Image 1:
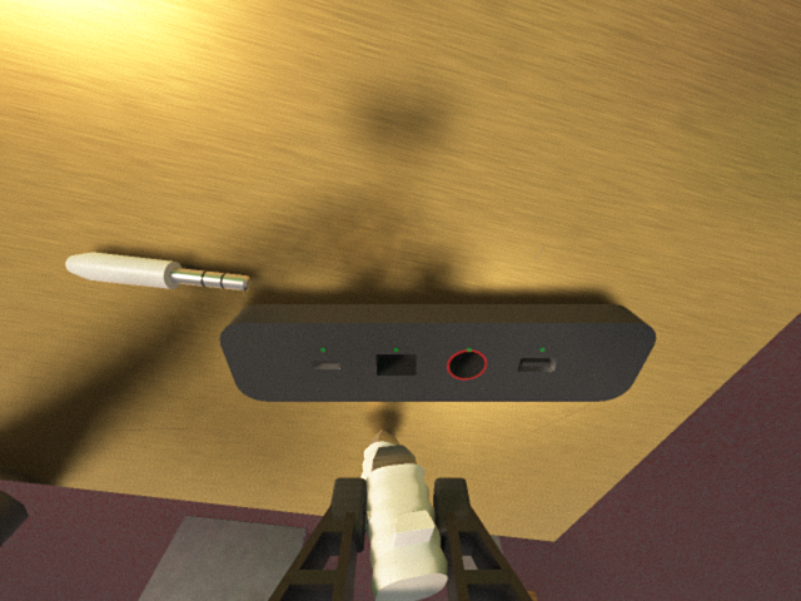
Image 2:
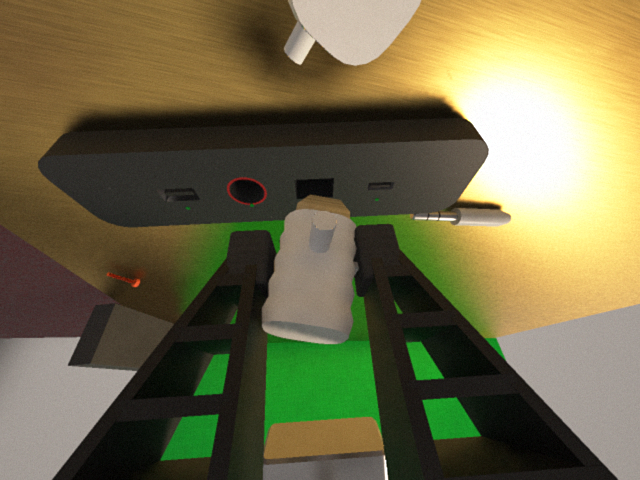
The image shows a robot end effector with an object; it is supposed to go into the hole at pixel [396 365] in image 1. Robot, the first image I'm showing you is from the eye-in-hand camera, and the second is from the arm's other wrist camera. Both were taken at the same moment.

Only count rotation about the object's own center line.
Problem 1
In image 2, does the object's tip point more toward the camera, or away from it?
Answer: Away
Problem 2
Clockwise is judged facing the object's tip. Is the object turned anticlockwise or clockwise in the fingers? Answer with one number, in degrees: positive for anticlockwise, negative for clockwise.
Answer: 7
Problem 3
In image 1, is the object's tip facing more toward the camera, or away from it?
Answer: Away
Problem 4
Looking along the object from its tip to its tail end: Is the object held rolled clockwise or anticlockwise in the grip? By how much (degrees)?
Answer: Anticlockwise, 7°
